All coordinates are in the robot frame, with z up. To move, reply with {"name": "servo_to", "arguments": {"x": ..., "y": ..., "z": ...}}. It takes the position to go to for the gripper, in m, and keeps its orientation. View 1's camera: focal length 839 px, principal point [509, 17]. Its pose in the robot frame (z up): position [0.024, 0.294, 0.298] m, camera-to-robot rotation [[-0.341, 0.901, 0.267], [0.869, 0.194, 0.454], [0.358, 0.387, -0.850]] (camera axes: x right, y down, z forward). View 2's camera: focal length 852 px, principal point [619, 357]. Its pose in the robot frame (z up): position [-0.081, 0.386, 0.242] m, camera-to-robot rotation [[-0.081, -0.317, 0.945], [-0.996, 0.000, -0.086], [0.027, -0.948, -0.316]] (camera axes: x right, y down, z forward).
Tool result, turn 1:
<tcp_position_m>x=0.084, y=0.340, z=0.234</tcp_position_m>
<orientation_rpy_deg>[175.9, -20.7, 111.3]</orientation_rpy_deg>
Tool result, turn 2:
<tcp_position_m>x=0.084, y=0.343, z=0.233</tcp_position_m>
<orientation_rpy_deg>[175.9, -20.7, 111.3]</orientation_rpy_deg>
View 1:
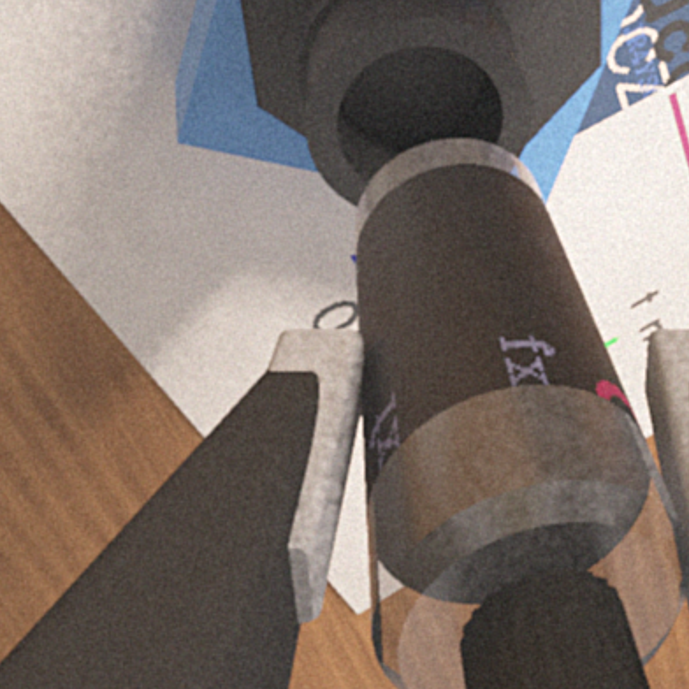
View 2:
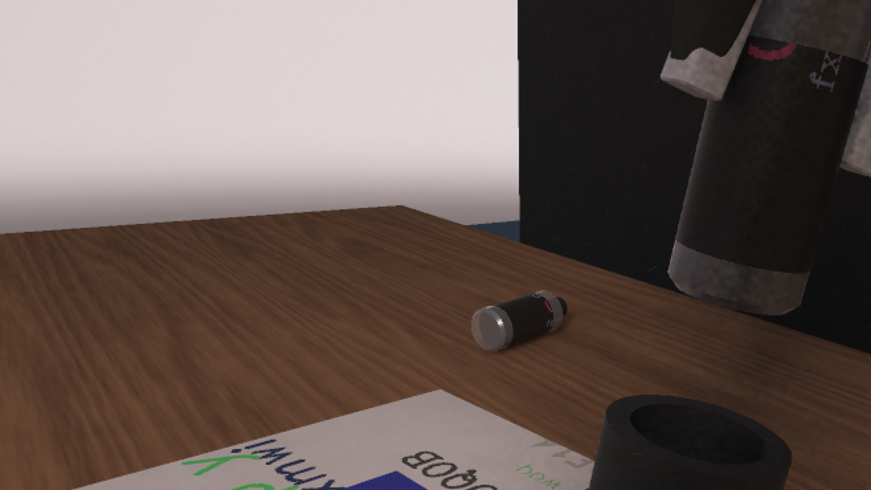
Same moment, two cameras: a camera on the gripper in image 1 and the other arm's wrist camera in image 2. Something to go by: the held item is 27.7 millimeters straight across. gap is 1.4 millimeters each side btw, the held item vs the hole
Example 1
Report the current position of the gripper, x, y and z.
x=0.084, y=0.343, z=0.233
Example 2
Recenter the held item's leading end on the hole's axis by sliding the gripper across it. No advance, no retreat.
{"name": "servo_to", "arguments": {"x": 0.085, "y": 0.342, "z": 0.233}}
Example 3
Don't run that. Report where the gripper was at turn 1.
x=0.084, y=0.340, z=0.234
